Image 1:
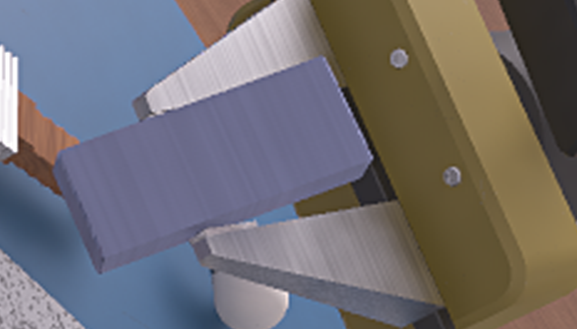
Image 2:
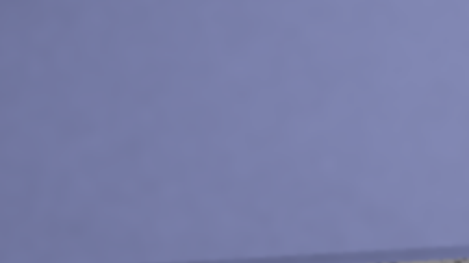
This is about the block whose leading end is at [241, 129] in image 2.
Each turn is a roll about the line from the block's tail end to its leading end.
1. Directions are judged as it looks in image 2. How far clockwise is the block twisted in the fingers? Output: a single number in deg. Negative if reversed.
5
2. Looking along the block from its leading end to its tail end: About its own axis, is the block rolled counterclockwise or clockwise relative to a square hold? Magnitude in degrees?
Counterclockwise, 5°
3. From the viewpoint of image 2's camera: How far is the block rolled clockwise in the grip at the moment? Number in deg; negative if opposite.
5
